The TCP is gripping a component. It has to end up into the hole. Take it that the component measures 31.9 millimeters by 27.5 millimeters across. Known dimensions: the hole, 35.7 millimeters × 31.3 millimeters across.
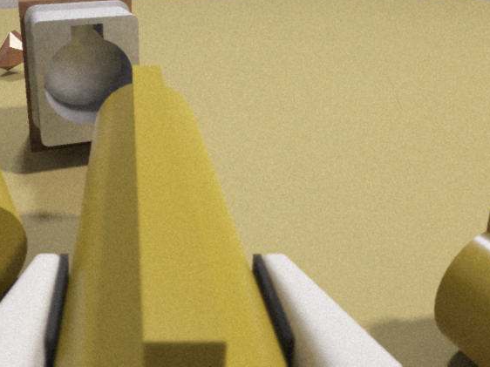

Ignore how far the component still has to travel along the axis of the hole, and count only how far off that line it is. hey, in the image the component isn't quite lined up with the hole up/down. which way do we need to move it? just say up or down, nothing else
up
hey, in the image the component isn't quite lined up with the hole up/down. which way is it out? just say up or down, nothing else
down
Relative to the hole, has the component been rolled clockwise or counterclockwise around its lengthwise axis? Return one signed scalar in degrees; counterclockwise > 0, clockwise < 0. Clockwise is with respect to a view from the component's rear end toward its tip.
-2
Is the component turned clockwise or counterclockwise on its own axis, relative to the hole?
clockwise
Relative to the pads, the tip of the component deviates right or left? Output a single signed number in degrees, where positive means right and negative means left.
0
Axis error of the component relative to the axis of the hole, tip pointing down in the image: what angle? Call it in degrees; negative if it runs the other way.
0
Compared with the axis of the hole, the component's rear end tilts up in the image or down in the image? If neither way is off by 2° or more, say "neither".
neither
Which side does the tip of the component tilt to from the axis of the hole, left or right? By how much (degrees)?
right, 14°
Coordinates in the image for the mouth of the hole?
[89, 81]
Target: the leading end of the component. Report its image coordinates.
[145, 129]
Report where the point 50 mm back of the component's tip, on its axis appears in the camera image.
[156, 252]
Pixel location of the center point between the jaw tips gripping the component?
[160, 274]
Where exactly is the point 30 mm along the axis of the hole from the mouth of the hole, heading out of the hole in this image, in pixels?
[107, 112]
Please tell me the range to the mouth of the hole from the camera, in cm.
16.3 cm
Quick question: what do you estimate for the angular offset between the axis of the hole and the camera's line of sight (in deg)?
20°
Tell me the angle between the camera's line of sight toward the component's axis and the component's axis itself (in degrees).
24°
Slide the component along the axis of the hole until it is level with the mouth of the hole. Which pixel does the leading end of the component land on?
[113, 84]
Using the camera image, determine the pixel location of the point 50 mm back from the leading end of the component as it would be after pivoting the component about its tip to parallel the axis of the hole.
[226, 244]
